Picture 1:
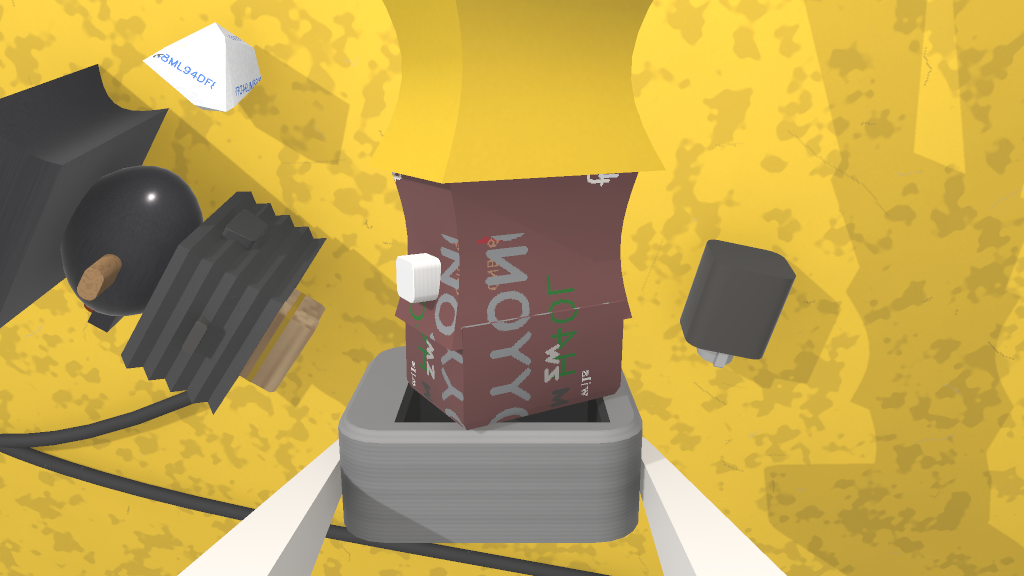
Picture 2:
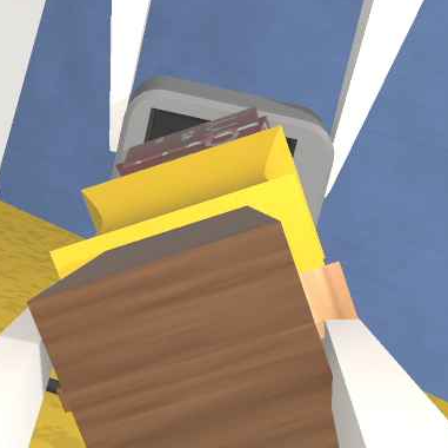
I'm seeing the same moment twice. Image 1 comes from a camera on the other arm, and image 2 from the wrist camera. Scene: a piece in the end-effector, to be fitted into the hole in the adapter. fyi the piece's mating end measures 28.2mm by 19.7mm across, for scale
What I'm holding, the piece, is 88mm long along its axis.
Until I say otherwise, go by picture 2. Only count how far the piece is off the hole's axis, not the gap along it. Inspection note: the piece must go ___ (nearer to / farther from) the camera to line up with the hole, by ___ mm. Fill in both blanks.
Farther from, 1.9 mm
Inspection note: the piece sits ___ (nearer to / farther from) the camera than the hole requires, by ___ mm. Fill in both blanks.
Nearer to, 1.9 mm
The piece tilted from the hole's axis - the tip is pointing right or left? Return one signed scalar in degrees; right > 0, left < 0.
0.5
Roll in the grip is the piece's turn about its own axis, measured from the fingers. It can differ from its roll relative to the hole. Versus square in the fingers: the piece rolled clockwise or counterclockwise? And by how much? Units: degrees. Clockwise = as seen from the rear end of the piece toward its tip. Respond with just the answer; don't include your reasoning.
counterclockwise, 19.0°
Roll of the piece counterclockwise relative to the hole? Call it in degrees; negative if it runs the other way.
31.3
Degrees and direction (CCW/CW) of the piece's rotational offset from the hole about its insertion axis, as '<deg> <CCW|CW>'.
31.3 CCW
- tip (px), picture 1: [512, 390]
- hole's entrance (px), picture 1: [503, 392]
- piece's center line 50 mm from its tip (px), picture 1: [515, 67]
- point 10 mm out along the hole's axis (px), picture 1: [503, 333]
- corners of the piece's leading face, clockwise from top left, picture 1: [412, 387], [549, 359], [614, 394], [466, 430]
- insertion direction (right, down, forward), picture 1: [0.00, 0.97, 0.25]
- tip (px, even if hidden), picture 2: [207, 167]
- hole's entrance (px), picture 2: [212, 175]
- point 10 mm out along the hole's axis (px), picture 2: [212, 189]
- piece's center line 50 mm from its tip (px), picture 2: [202, 254]
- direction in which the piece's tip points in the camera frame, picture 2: [0.00, -0.21, 0.98]
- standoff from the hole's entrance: 0.9 mm
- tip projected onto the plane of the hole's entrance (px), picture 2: [207, 166]
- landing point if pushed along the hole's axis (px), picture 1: [512, 396]
